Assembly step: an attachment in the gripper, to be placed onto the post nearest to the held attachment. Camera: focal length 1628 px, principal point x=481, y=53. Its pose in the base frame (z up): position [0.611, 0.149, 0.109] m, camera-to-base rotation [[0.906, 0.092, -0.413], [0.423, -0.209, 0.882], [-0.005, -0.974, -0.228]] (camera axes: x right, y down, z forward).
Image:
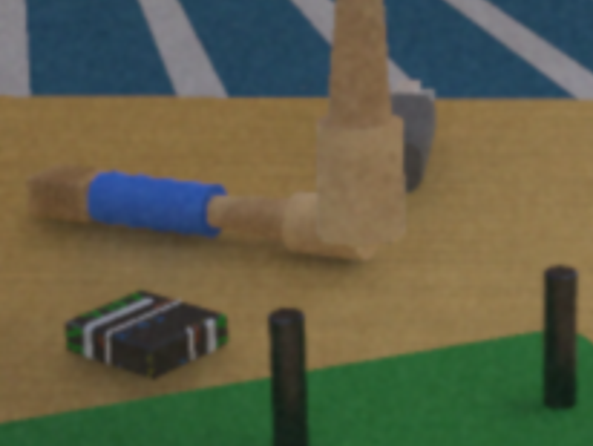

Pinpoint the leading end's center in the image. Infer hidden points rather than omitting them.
x=360, y=234

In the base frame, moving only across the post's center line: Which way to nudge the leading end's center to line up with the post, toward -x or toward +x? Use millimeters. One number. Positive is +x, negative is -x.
-9.2

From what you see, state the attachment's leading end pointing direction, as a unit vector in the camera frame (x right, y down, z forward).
[-0.01, 0.98, 0.19]

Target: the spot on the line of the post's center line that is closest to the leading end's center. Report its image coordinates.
x=283, y=235

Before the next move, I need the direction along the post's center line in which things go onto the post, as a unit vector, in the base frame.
[0.00, 0.00, -1.00]

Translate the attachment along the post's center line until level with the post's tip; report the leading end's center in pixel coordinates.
x=362, y=312

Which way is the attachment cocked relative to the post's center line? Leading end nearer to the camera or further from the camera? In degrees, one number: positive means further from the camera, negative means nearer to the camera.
-2

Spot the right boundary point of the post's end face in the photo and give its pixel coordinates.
x=305, y=312

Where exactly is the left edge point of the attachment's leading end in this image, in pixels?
x=317, y=235

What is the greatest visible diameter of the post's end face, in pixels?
37 px

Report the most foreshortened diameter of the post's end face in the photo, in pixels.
14 px

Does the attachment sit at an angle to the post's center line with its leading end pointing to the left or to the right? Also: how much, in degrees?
left, 1°

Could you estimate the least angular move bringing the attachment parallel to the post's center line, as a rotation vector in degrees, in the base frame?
[2, 0, 0]

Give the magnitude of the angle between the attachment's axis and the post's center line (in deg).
2°
